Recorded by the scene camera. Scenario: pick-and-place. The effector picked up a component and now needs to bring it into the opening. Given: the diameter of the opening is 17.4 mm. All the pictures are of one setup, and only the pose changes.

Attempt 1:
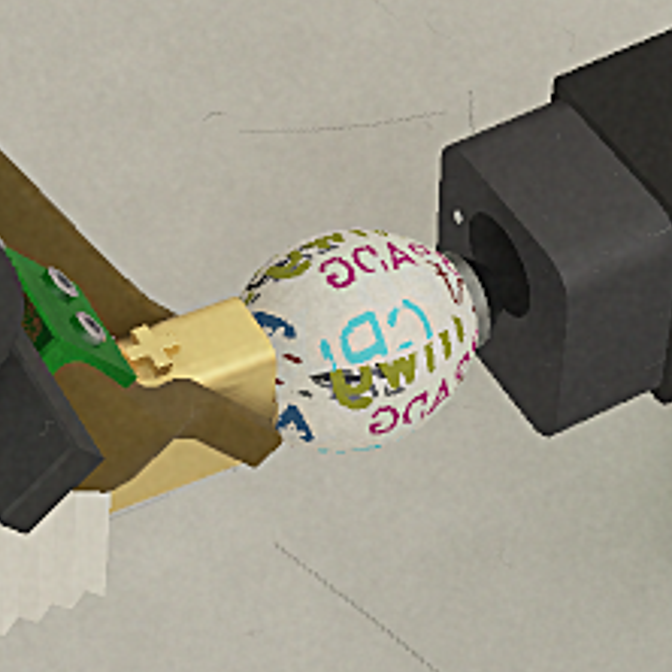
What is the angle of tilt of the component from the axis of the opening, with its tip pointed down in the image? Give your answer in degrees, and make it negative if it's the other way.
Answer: 3
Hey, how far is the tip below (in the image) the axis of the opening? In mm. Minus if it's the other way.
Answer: 2.8
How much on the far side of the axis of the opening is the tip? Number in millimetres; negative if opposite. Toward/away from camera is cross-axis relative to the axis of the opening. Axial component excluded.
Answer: 1.6
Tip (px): (486, 290)
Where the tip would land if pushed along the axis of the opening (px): (502, 283)
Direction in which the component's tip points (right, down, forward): [0.89, -0.28, 0.37]

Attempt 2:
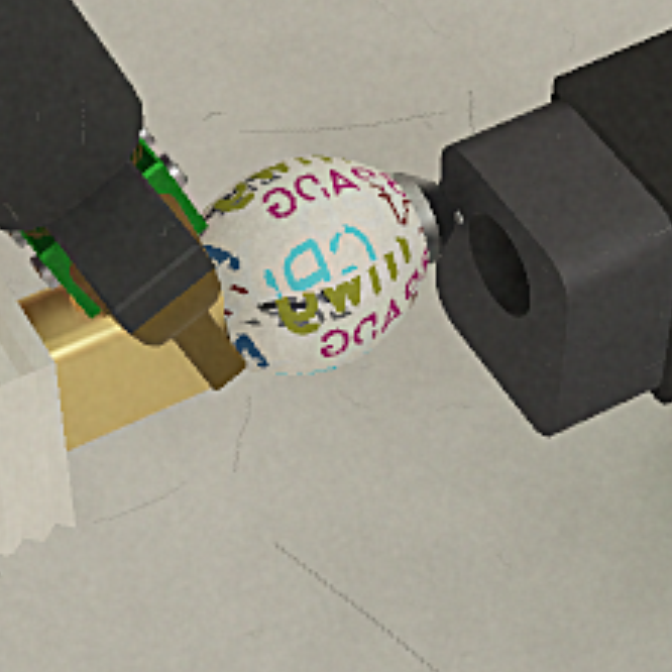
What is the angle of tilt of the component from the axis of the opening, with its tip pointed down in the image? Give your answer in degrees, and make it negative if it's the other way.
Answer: 0
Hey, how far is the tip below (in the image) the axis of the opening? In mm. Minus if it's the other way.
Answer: -11.9
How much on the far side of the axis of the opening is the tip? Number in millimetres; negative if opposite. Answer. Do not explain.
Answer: 7.4
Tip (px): (439, 206)
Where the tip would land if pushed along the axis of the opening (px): (451, 202)
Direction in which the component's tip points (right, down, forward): [0.89, -0.36, 0.29]

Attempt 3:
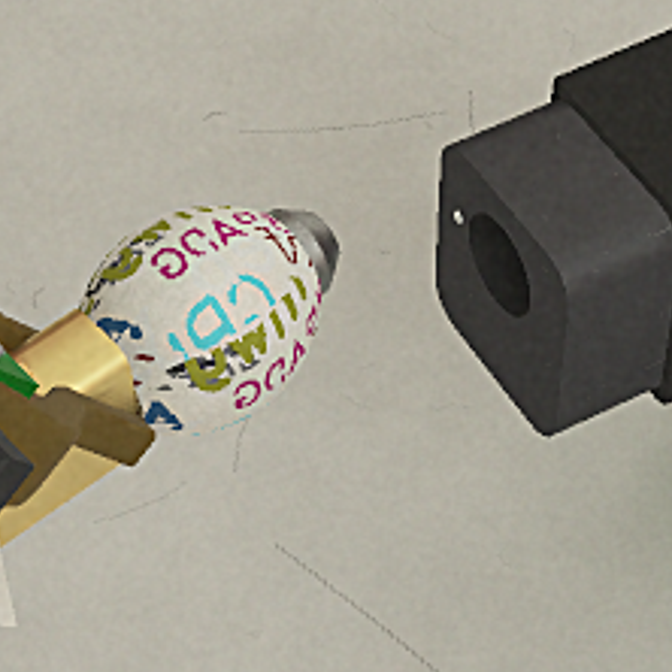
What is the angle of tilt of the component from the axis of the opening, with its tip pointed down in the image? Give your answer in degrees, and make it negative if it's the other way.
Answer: -10
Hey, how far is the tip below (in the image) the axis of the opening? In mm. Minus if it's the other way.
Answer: -14.9
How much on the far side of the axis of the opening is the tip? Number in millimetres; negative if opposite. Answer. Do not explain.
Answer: 8.8
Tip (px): (321, 236)
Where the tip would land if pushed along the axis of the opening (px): (440, 185)
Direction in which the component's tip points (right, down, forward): [0.78, -0.50, 0.38]

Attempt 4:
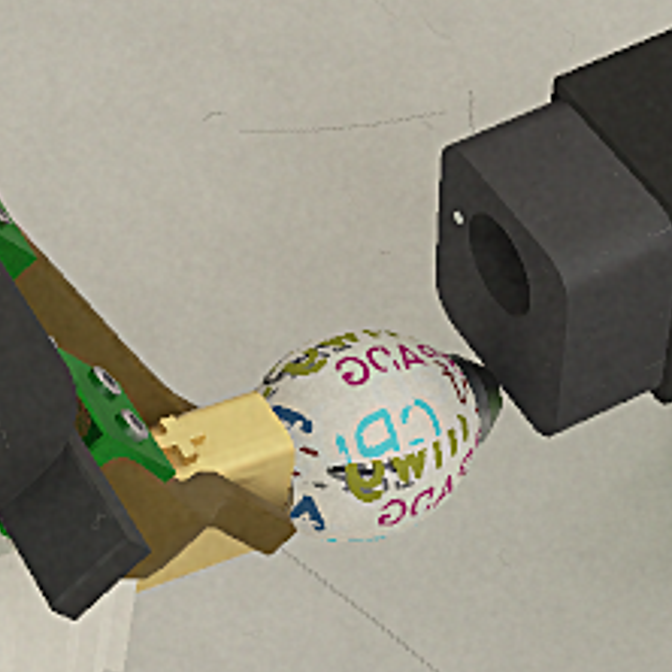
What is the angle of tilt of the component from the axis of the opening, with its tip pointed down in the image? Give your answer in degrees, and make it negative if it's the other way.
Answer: 5
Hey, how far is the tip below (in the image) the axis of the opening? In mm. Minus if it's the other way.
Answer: 17.1
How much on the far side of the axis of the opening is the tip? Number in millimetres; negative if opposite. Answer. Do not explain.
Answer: 24.9
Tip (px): (486, 390)
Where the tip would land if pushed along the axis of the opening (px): (491, 388)
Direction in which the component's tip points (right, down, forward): [0.88, -0.24, 0.42]

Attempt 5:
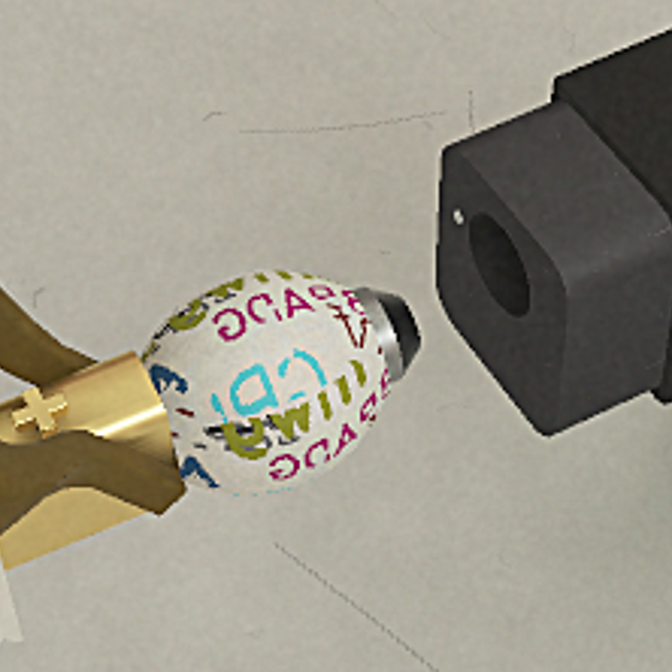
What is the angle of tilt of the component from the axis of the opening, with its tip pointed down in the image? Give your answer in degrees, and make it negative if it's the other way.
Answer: 1
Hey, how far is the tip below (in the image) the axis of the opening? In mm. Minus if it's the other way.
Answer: 2.4
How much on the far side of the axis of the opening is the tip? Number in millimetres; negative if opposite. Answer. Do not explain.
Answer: 3.7
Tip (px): (407, 322)
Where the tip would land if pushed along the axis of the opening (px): (497, 282)
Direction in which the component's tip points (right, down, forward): [0.92, -0.35, 0.19]

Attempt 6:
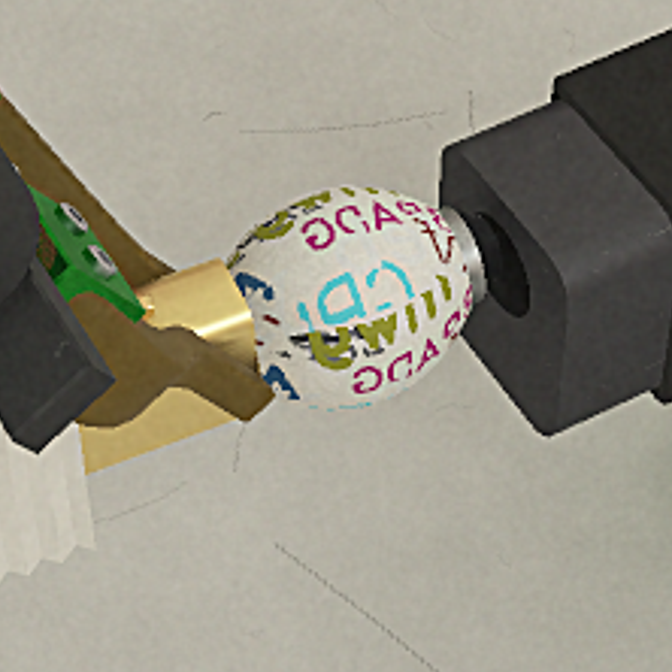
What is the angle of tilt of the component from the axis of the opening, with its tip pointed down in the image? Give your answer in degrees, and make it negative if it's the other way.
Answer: 3
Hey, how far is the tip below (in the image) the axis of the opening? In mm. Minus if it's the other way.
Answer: -3.5
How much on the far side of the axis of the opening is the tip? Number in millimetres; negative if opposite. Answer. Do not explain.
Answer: -2.1
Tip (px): (489, 244)
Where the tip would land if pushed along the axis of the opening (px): (494, 242)
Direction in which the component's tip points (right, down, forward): [0.92, -0.31, 0.22]
